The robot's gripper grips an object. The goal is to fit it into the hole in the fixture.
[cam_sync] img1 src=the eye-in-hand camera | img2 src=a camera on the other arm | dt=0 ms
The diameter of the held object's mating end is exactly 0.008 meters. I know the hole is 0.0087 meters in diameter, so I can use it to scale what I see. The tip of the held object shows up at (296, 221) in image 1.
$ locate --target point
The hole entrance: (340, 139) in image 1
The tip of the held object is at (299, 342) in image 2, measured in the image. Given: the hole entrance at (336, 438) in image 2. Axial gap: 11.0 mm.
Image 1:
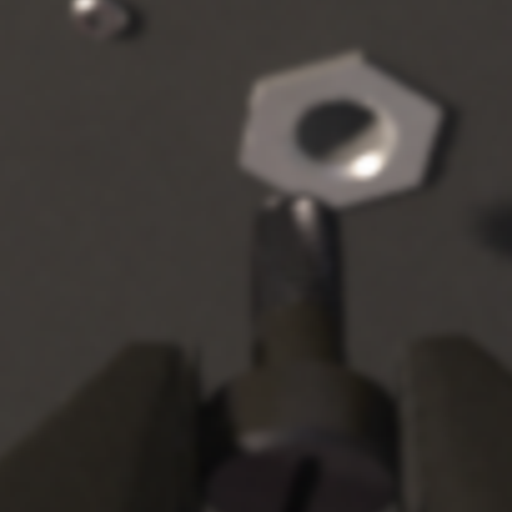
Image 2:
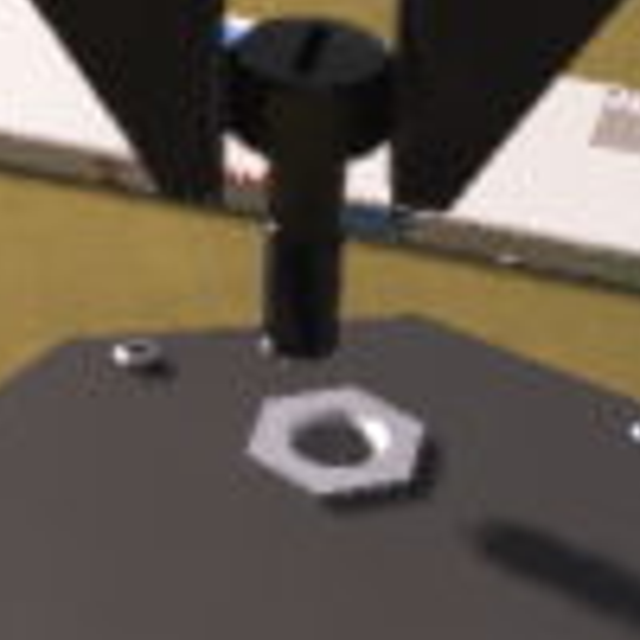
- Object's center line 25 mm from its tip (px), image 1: (300, 445)
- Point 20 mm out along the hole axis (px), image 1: (348, 296)
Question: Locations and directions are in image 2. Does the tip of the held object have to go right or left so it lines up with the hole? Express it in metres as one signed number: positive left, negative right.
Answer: -0.004
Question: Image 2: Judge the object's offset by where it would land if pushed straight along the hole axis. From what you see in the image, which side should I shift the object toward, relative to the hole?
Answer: The right
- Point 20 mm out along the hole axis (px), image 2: (346, 263)
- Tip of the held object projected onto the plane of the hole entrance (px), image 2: (296, 435)
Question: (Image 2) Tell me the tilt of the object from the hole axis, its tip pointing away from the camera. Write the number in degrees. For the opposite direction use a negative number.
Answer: 0
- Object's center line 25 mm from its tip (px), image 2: (309, 99)
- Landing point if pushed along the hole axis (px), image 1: (294, 139)
